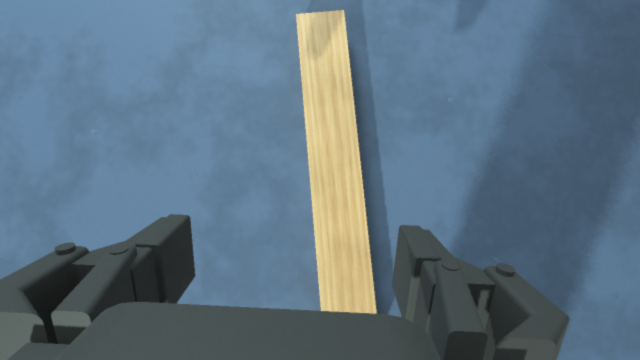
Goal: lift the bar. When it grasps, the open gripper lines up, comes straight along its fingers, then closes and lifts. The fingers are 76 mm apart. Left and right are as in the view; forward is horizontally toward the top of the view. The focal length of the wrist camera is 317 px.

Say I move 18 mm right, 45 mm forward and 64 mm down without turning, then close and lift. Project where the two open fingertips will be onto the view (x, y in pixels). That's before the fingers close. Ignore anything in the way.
[271, 162] and [398, 167]

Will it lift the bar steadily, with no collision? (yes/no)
no

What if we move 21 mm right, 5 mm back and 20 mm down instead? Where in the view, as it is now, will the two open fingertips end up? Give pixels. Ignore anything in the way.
[258, 254] and [432, 262]

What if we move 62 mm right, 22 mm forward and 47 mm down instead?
[347, 199] and [491, 206]

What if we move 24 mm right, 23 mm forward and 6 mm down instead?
[262, 188] and [450, 197]

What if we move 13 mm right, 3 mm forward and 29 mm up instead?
[199, 242] and [465, 255]

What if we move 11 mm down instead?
[204, 245] and [388, 253]

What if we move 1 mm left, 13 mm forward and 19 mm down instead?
[210, 213] and [382, 221]

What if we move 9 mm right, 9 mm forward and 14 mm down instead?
[229, 222] and [408, 230]
